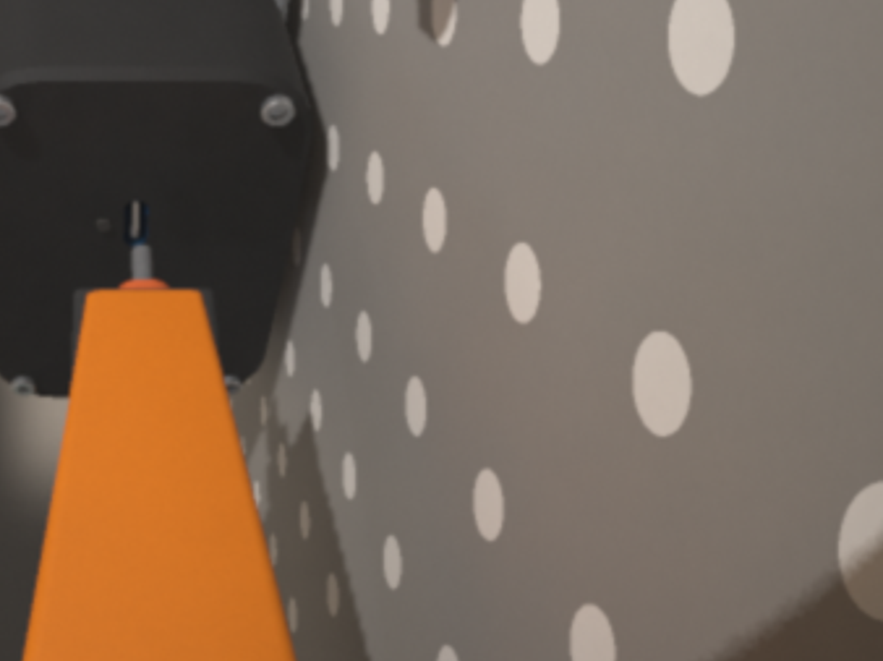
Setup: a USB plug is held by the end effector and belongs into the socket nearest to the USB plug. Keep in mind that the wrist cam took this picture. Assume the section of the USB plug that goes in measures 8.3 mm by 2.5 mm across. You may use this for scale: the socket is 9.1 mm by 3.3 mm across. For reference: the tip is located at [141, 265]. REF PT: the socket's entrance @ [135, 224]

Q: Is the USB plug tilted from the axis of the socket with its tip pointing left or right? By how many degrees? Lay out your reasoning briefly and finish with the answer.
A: Tip at [141, 265]
10 mm back along its center line: [143, 324]
If it were straight, that would be at [143, 324]
The difference has a component of 0.1 px left
At about 8.07 px/mm, that's 0.1 / 8.07 = 0.0 mm
Its tail end leans asin(0.0 / 10) = 0° that way
=> 0 degrees
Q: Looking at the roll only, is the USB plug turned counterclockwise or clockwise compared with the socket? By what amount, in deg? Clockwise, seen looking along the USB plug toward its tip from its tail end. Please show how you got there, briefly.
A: Across its tip, its midline runs from [131, 265] to [150, 265]
Matched to the socket, that would run from [131, 265] to [150, 265]
So it's rolled about 0°
=> 0 degrees
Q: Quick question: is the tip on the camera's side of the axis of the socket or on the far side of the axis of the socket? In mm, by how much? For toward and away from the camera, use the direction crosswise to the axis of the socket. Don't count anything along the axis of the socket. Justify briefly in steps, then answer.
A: Tip at [141, 265], socket at [135, 224]
Gap along the axis ≈ 7.3 mm
Pushed straight in, it lands at [139, 225]
Its miss has a component of 1.8 px away from the camera
Scale that way ≈ 5.04 px/mm
Offset = 1.8 / 5.04 = 0.4 mm
=> Far side, 0.4 mm
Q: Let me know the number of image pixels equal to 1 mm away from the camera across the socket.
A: 5.1
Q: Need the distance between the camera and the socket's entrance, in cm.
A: 12.6 cm
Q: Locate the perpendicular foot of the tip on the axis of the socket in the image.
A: [137, 263]
